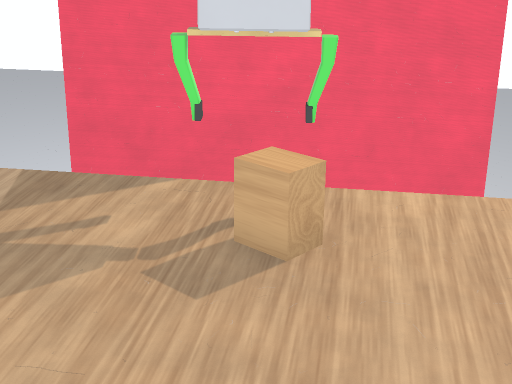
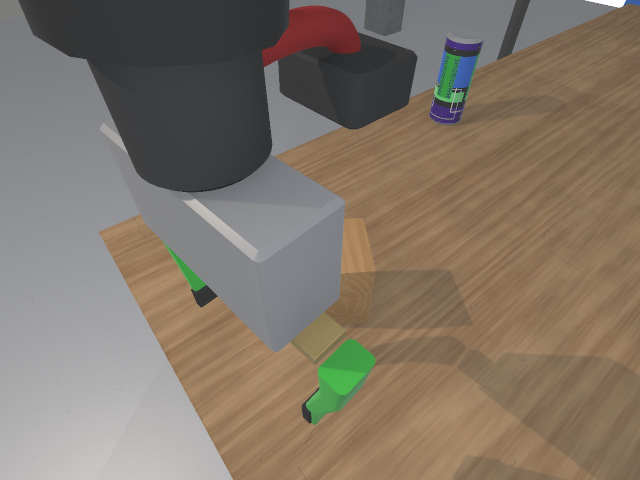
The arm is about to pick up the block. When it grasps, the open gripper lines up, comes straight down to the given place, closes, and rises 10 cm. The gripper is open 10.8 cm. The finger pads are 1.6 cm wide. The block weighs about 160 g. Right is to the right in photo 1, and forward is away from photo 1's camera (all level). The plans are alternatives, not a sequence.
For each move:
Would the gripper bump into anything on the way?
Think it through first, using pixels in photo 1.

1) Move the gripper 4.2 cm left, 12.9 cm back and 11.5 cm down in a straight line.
Path of the gripper's tip: (253, 119) to (206, 273)
Height above the table: 8.8 cm to -2.6 cm
After 10.4 cm, a finger hits the block at (283, 193).
Answer: Yes.

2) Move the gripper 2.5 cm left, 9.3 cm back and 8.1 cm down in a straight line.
Path of the gripper's tip: (253, 119) to (226, 225)
Height above the table: 8.8 cm to 0.7 cm
After 10.6 cm, a finger hits the block at (288, 195).
Answer: Yes.

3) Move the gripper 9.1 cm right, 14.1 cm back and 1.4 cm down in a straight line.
Path of the gripper's tip: (253, 119) to (357, 176)
Height above the table: 8.8 cm to 7.4 cm
After 10.3 cm, a finger hits the block at (254, 151).
Answer: Yes.
